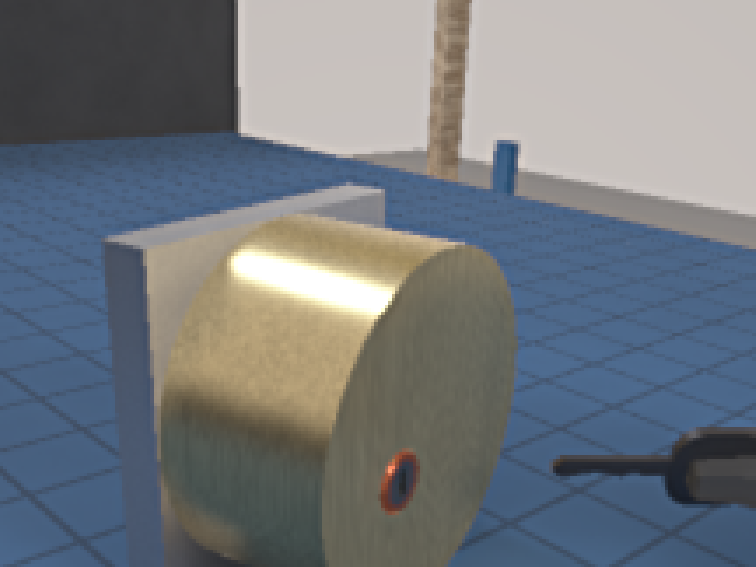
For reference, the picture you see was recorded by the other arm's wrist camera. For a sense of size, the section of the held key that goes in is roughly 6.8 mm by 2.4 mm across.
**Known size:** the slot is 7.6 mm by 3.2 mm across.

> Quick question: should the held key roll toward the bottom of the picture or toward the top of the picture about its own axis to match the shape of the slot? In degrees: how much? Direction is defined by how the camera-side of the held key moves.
Unclear from this view: somewhere between 33 degrees up and 33 degrees down. A closer look or another angle would help.
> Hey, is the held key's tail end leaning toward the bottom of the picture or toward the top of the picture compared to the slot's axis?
up
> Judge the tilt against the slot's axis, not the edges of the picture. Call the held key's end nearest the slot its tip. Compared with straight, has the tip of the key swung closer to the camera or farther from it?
closer
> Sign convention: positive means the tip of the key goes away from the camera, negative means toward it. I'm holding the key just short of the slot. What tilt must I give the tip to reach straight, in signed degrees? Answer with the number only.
30
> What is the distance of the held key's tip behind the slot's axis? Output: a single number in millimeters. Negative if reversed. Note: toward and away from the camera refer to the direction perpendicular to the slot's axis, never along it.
28
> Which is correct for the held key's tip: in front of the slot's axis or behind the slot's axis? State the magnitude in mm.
28 mm behind
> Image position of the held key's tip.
(551, 466)
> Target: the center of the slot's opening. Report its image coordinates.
(402, 483)
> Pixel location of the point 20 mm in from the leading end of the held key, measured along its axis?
(623, 466)
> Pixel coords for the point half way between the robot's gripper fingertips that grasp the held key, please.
(686, 467)
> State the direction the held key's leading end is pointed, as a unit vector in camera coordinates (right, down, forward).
[-1.00, -0.01, -0.04]
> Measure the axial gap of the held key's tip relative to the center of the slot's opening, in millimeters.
28
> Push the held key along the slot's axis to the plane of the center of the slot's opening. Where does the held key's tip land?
(461, 439)
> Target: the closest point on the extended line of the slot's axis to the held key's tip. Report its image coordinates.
(499, 515)
